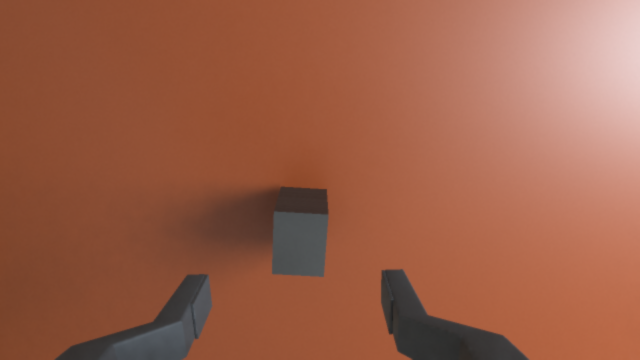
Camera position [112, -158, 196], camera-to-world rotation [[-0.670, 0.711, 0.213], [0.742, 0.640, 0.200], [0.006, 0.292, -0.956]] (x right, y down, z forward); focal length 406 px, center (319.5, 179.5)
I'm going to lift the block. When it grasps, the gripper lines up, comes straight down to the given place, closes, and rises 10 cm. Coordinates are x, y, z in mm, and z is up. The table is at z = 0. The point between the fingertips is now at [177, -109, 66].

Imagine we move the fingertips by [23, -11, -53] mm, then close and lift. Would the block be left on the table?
Yes.

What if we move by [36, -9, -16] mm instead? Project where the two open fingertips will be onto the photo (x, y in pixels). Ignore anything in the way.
[150, 312] and [299, 308]

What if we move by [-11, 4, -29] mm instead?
[251, 242] and [395, 238]

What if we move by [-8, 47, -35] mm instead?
[320, 295] and [453, 292]

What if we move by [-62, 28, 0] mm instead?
[386, 220] and [566, 215]

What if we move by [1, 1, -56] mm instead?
[239, 230] and [364, 227]

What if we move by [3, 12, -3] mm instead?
[233, 309] and [397, 305]

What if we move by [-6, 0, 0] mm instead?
[220, 279] and [392, 274]
